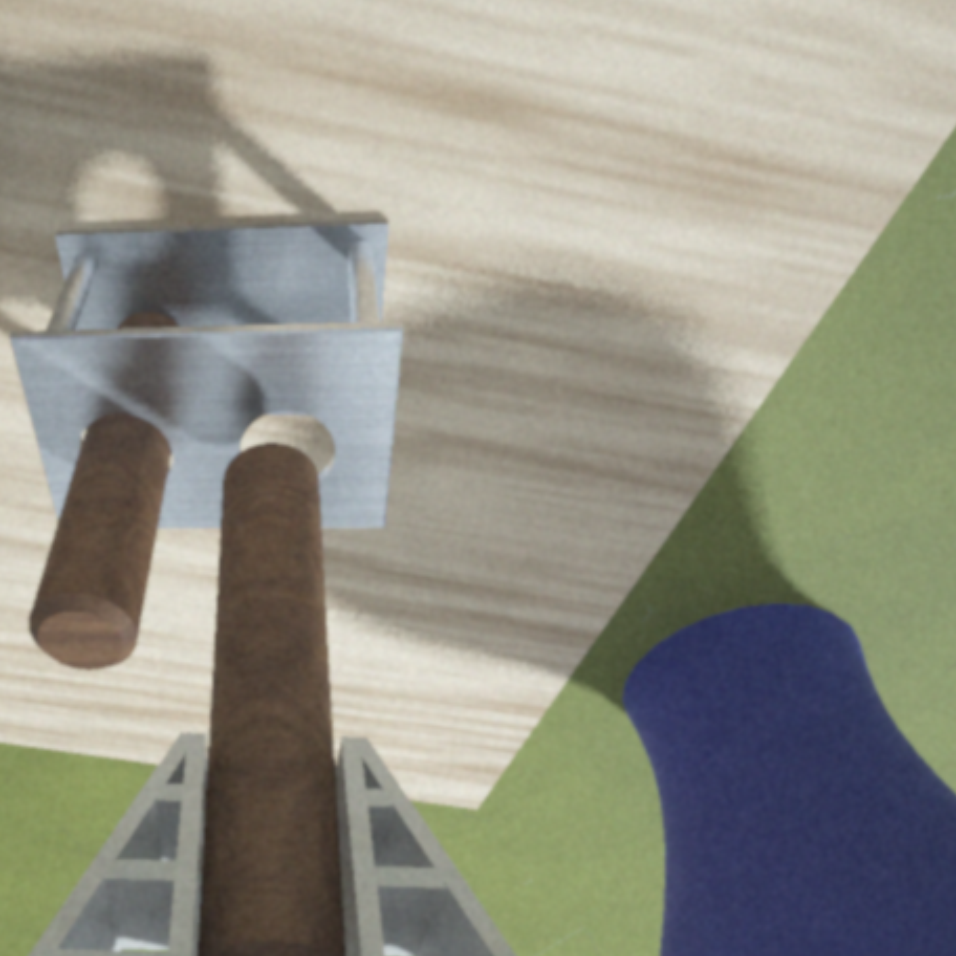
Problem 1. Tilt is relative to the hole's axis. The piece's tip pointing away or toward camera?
toward
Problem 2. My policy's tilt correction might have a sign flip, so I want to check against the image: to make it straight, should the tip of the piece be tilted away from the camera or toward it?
The tip should be tilted away from the camera.
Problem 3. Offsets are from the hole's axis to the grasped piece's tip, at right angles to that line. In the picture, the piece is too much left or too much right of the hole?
Too much left
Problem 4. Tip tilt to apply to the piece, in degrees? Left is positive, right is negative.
-2°
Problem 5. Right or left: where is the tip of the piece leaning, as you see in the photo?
left
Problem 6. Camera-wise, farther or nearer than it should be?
Nearer
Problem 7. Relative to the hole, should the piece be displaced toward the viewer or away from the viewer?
Away from the viewer
